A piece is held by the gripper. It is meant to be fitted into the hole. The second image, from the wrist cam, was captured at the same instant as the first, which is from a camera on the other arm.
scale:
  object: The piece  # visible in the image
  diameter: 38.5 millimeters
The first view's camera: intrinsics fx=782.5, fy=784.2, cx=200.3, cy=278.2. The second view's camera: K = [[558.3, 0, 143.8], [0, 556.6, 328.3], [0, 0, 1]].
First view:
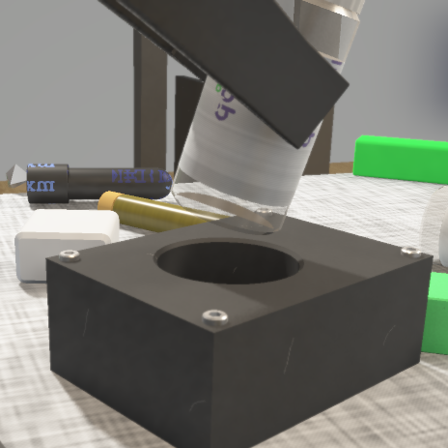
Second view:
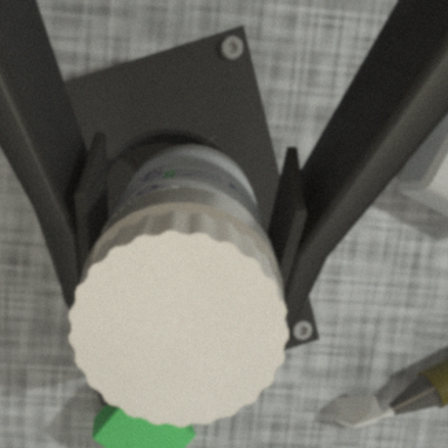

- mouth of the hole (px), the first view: (228, 258)
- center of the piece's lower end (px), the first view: (224, 212)
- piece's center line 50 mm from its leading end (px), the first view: (277, 63)
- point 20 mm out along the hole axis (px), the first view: (230, 199)
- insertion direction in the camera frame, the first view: [-0.03, 0.94, 0.33]
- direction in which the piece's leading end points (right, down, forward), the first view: [-0.31, 0.89, 0.34]
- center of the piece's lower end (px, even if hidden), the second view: (188, 210)
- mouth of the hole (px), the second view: (168, 209)
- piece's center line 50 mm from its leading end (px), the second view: (183, 268)
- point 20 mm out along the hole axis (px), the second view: (174, 208)
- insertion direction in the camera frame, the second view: [-0.05, -0.21, 0.98]
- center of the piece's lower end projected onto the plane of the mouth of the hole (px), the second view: (182, 210)
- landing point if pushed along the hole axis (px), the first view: (223, 254)
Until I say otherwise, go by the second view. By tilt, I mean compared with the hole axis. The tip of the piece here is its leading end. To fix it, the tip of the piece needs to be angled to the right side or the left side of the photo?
It needs to be angled to the left side.
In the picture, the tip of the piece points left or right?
right
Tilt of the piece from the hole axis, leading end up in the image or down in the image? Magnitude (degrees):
up, 14°
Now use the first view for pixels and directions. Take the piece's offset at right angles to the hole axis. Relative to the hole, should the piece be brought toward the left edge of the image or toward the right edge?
It should be brought toward the right edge.
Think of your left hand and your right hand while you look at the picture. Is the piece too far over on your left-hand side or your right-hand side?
It's too far over on the left-hand side.
